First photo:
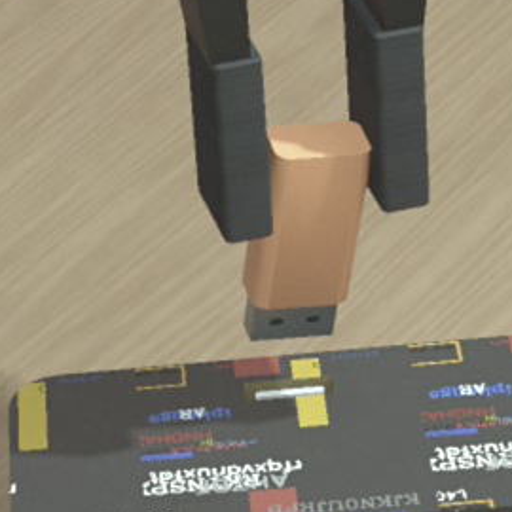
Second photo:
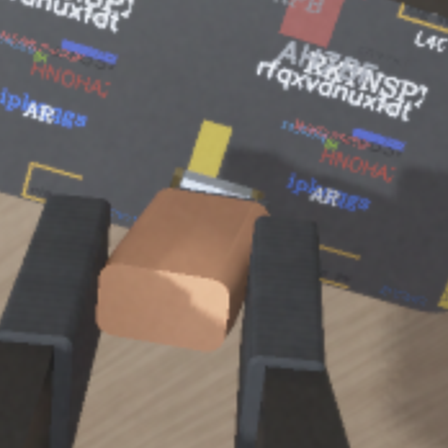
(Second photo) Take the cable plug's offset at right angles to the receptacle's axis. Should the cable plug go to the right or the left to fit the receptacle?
It should go to the left.
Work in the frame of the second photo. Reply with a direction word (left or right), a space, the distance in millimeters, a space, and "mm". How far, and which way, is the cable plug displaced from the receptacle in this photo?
right 1.0 mm
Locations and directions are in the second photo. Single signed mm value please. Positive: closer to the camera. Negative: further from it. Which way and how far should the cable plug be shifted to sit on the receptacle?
-5.6
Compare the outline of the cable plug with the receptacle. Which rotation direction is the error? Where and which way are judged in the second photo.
Counterclockwise
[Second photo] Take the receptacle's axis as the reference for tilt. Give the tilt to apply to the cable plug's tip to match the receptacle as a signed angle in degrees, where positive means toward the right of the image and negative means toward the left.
-9°
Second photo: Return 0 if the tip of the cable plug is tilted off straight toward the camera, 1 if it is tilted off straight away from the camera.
1
